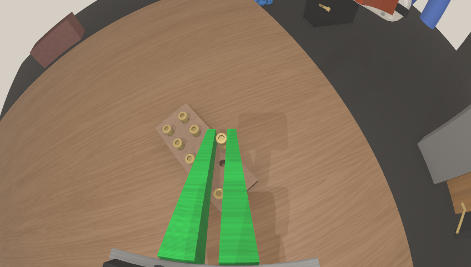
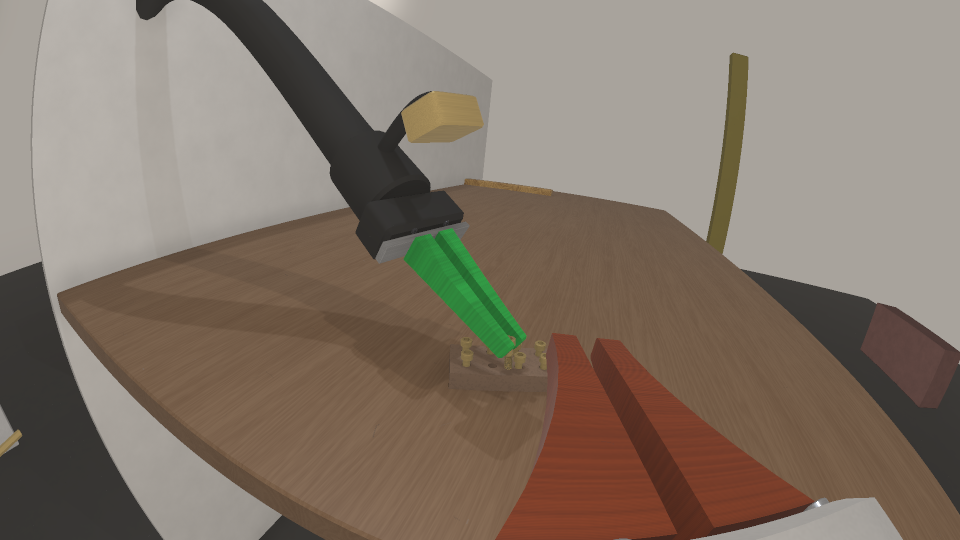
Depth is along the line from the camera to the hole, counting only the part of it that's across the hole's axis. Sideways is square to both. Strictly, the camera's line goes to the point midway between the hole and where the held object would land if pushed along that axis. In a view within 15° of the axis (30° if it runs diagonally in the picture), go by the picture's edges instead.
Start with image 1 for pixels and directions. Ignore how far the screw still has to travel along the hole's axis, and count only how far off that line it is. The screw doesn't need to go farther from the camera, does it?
No, it doesn't.
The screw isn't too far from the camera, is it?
Yes, it is.
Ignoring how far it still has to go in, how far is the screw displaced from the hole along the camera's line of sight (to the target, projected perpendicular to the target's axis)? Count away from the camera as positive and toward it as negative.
+12.7 mm
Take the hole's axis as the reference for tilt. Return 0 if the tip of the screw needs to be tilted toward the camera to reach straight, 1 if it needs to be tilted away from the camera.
0
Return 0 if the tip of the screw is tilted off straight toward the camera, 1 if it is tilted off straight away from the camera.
1
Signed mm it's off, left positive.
-6.8 mm
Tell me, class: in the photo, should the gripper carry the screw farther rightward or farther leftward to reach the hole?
It should carry it farther leftward.
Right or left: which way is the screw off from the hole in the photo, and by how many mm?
Right, 6.8 mm
